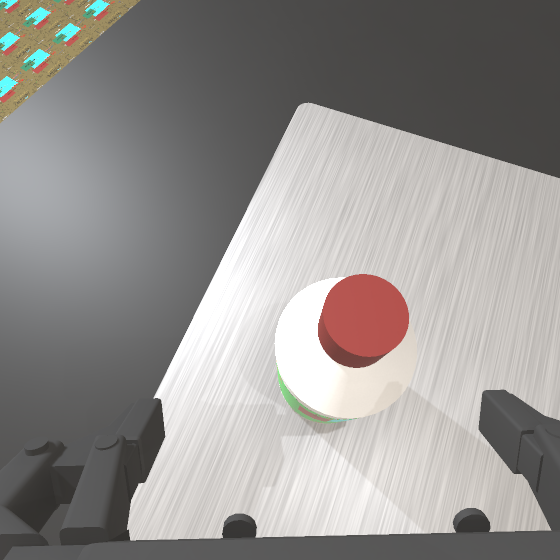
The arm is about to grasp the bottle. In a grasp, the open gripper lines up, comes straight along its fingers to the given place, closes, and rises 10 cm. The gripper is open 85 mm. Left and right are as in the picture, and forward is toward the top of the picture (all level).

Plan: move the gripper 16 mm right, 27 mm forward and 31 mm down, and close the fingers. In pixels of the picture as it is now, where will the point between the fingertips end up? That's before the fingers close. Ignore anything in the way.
(355, 340)

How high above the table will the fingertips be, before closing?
139 mm

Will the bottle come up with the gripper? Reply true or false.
true
